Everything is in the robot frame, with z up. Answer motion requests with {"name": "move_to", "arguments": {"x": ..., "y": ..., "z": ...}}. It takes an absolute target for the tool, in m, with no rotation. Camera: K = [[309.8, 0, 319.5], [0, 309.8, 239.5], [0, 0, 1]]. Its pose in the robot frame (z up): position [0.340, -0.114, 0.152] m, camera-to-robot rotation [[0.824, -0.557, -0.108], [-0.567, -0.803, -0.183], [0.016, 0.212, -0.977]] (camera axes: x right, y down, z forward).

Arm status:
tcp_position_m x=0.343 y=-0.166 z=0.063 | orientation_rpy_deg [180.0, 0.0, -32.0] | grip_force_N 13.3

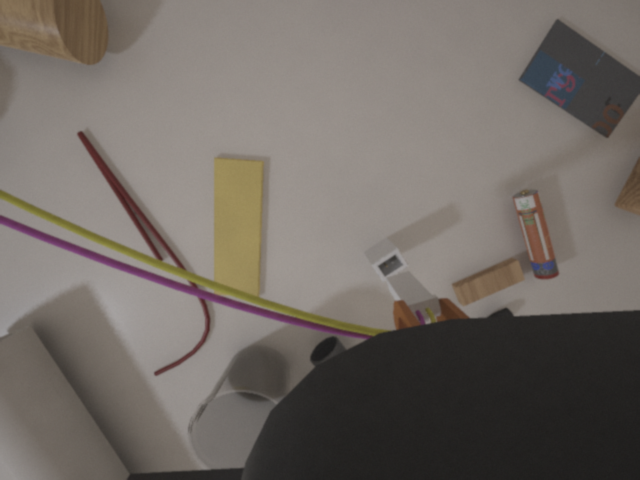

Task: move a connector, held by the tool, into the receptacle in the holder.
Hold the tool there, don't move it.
{"name": "move_to", "arguments": {"x": 0.343, "y": -0.166, "z": 0.063}}
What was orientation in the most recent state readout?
[180.0, 0.0, -32.0]
